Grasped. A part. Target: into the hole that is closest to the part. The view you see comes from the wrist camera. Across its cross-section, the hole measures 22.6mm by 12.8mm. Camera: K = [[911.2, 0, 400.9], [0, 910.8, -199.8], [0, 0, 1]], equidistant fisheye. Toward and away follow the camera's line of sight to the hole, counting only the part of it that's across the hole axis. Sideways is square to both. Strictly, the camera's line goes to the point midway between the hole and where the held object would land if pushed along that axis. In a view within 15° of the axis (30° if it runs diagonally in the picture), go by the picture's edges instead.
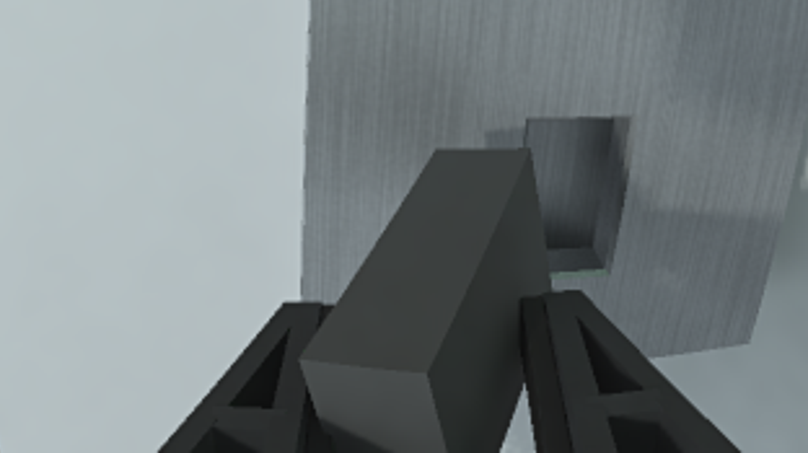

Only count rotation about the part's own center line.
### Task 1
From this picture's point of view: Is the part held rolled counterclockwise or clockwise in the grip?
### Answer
Counterclockwise
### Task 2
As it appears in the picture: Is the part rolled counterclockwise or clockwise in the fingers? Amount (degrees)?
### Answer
8.6° counterclockwise
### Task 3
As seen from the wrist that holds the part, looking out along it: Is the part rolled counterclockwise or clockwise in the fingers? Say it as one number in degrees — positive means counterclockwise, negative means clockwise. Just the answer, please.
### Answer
8.6
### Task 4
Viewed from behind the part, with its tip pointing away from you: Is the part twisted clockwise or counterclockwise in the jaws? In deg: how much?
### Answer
8.6° counterclockwise
